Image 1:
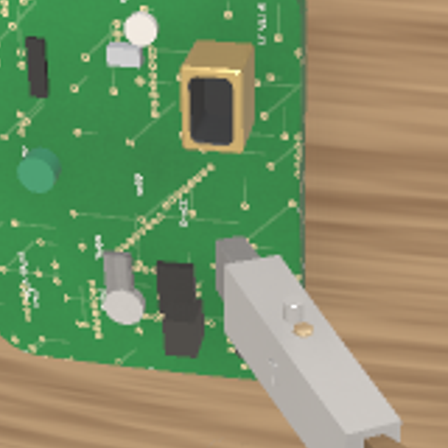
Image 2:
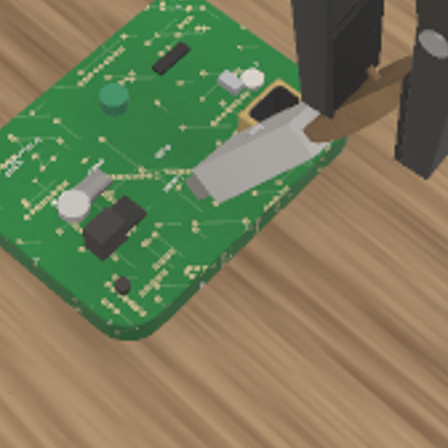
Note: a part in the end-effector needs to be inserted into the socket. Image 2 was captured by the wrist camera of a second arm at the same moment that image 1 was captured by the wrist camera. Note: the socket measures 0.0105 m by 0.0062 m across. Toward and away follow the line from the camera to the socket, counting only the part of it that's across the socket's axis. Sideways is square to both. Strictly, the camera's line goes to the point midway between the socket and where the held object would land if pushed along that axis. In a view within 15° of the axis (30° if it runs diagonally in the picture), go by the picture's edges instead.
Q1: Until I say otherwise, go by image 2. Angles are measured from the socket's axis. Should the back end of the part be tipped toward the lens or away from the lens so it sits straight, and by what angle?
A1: Away from the lens, 20°
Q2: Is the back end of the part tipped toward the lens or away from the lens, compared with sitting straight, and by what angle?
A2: Toward the lens, 20°
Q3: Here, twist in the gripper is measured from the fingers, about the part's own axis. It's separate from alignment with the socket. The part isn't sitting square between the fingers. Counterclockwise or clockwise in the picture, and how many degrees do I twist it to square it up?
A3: Counterclockwise, 6°
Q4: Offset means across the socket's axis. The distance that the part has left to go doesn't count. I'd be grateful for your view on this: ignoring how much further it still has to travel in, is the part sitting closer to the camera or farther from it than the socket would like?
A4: closer
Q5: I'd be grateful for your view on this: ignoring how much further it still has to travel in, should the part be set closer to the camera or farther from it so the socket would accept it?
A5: farther
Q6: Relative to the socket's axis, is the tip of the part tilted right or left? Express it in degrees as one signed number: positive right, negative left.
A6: -24
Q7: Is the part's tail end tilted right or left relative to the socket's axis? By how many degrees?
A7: Right, 24°
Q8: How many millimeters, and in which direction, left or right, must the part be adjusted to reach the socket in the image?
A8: 13 mm, right
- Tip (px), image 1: (229, 262)
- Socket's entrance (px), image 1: (211, 111)
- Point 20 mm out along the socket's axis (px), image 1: (180, 176)
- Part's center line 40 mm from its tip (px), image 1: (338, 414)
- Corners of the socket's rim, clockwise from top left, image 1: (189, 77), (231, 80), (232, 145), (191, 141)
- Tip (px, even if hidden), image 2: (206, 178)
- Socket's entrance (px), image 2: (274, 106)
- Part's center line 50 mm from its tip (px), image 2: (321, 122)
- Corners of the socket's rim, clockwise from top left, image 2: (247, 113), (279, 84), (301, 100), (269, 129)
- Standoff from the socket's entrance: 2 mm
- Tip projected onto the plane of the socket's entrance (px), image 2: (206, 184)
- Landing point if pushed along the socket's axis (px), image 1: (232, 254)
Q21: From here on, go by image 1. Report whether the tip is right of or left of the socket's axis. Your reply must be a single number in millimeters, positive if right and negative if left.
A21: 11
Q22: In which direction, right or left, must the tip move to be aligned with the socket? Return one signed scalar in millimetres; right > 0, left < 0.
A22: -11
